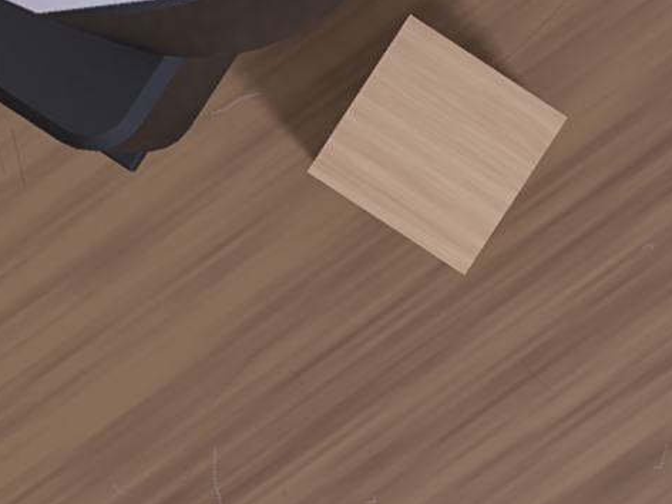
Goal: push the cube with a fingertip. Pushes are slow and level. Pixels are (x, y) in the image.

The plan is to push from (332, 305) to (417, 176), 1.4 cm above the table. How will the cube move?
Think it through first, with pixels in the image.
In the image, it goes mostly up.
The center of mass is at (436, 145).
The push's line passes through the center of mass.
Pushing up, through the center of mass, slides it with almost no turn.
Answer: It slides along with almost no turn.
